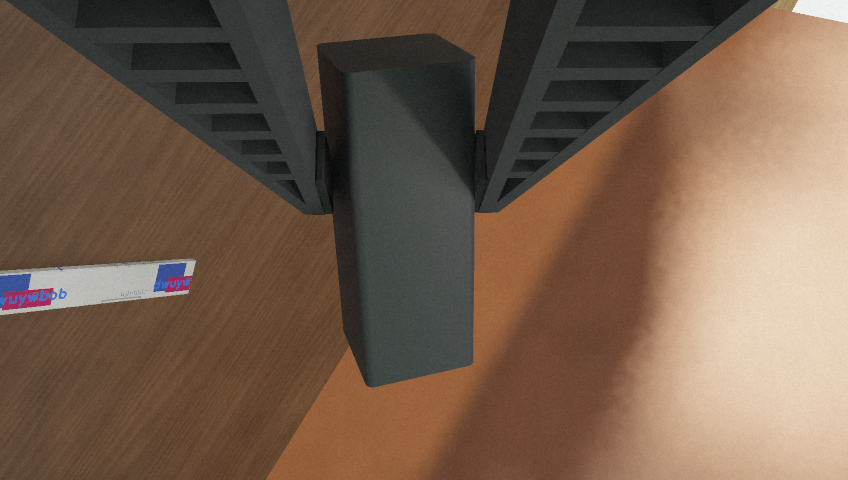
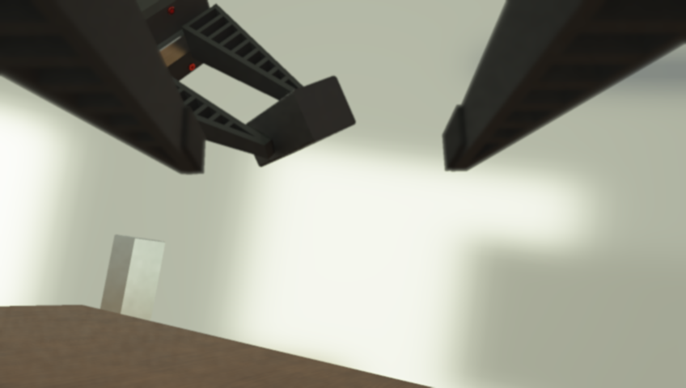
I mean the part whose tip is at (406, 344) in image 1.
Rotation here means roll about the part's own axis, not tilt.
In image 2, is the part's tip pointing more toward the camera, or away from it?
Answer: toward
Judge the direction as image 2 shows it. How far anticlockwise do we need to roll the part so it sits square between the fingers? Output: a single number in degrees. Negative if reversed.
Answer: 16
